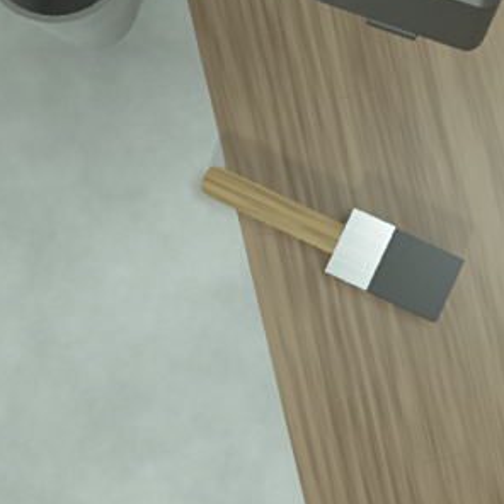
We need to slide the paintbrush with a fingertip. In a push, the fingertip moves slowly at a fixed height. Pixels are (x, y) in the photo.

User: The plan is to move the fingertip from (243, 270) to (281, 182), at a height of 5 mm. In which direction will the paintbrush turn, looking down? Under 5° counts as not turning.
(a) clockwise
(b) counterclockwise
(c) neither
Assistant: a
